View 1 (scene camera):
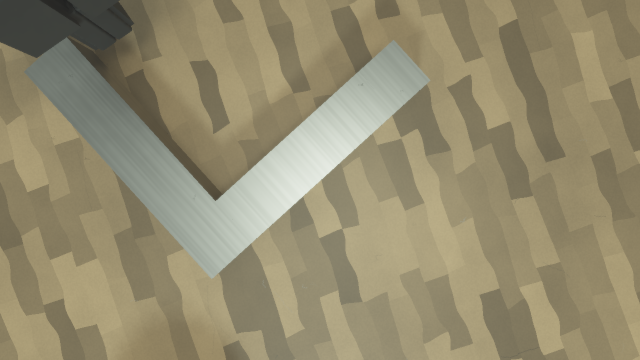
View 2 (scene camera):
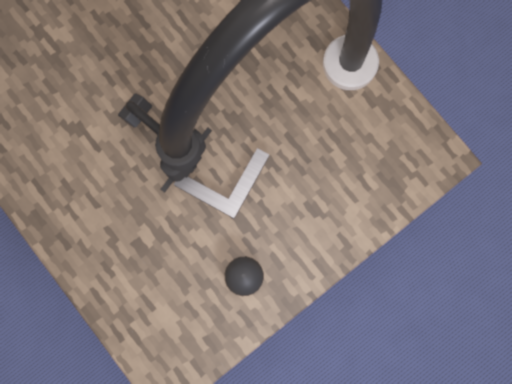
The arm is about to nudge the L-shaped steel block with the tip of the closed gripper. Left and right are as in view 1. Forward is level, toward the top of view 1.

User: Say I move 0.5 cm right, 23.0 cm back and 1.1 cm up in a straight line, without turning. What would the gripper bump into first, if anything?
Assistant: The ball
